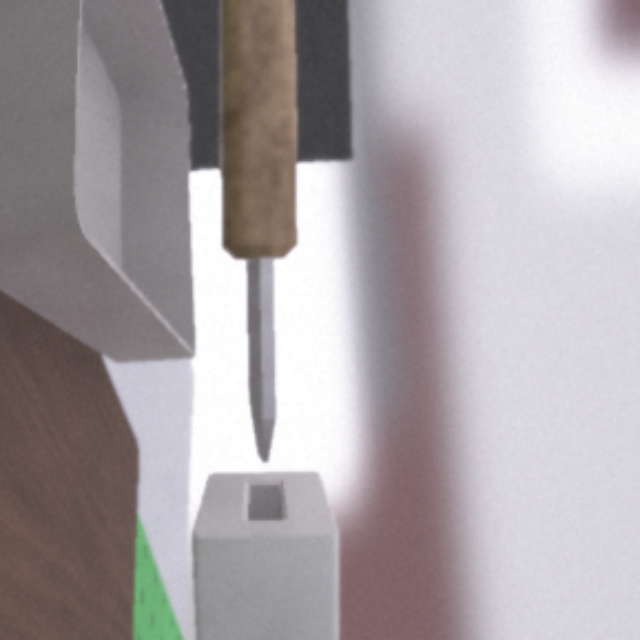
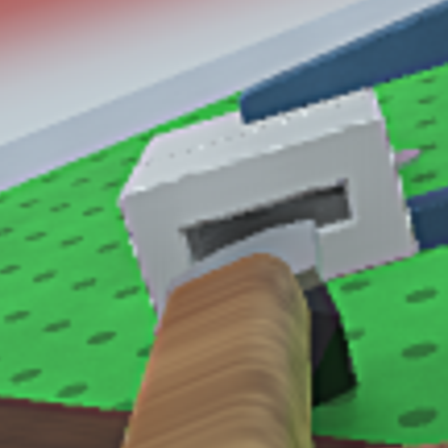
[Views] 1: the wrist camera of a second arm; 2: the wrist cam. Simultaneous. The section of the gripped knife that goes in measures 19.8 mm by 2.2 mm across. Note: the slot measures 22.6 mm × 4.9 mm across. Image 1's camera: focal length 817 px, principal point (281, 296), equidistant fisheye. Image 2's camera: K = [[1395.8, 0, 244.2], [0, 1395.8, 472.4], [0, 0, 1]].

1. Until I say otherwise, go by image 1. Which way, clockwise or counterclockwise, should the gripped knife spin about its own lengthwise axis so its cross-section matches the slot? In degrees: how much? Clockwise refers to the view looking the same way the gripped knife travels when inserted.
Clockwise, 7°

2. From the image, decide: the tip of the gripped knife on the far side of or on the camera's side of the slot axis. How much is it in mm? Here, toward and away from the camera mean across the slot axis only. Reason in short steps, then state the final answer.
Image 1: leading end at (262, 458), slot at (264, 498)
Image 2: leading end at (246, 242), slot at (267, 225)
Let g be the gap along the axis, d the offset away from image 1's camera, and s the offset to the right in image 1
s ≈ -0.2 mm
In image 1 it looks 6.1 mm out along the axis: 0.97 g + 0.26 d = 6.1
In image 2 it looks -2.6 mm across the axis (right is positive): -0.93 d - 0.37 s = -2.6
Solving: g = 5.5 mm, d = 2.9 mm
Final answer: Far side, 2.9 mm
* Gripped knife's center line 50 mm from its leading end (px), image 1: (257, 135)
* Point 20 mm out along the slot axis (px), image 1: (261, 368)
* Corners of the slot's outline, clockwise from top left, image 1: (249, 480), (278, 480), (282, 518), (247, 519)
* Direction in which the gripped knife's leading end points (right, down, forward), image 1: [0.02, 1.00, 0.02]
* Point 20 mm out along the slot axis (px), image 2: (264, 263)
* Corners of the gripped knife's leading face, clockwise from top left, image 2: (218, 250), (270, 227), (274, 235), (222, 257)
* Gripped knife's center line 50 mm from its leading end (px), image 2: (229, 364)
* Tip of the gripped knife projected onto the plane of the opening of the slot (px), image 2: (247, 232)
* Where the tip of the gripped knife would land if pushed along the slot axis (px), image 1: (263, 493)

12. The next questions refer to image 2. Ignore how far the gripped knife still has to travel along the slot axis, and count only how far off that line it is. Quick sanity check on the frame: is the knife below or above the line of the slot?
Below

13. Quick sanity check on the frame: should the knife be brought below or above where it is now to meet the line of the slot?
Above
